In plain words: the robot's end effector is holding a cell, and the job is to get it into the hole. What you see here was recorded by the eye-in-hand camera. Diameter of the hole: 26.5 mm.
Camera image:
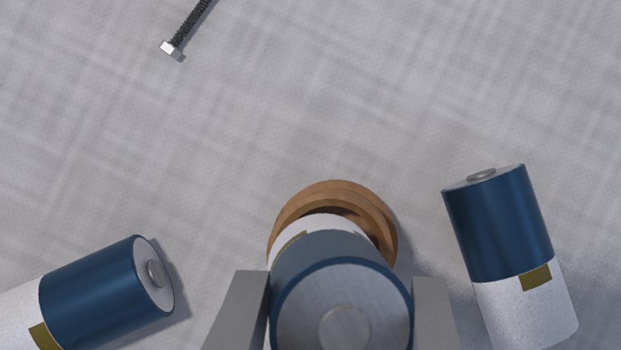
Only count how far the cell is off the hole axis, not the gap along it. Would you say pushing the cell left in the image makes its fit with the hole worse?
Yes
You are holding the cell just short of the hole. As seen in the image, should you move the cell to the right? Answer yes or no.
Yes
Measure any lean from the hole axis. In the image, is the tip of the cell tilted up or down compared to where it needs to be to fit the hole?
up
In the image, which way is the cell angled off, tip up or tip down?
Tip up
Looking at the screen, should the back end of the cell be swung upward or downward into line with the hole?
upward
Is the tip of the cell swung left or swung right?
It's swung left.
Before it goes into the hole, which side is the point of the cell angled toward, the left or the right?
It's angled toward the left.
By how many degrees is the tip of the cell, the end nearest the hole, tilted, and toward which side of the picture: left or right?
8° to the left
